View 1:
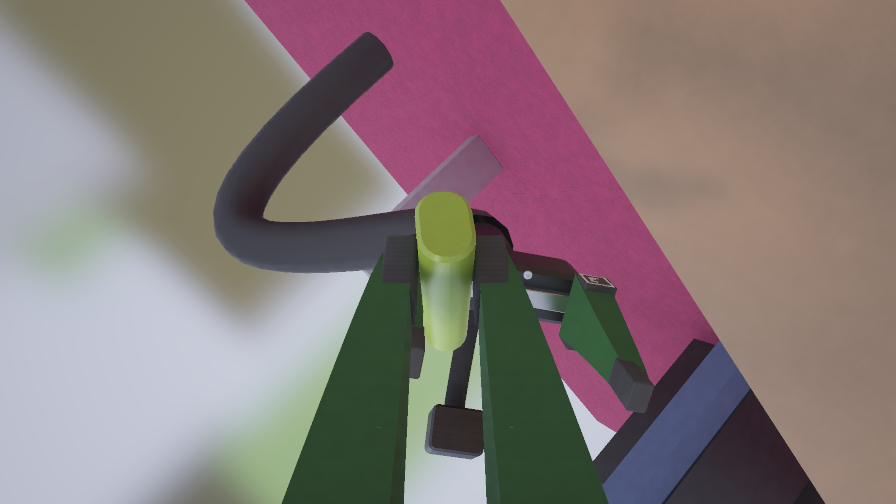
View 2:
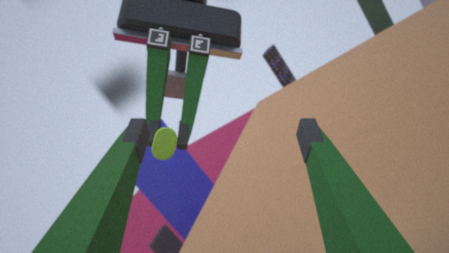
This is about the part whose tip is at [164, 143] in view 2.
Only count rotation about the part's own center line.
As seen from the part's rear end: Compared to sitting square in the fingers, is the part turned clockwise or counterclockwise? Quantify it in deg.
counterclockwise, 6.7 degrees
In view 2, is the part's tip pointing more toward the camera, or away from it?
toward
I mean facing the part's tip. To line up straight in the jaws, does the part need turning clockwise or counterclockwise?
counterclockwise
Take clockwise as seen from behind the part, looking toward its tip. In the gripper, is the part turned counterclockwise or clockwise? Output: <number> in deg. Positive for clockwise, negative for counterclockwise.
-6.7
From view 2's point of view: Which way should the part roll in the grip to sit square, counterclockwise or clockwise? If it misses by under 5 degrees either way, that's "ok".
counterclockwise
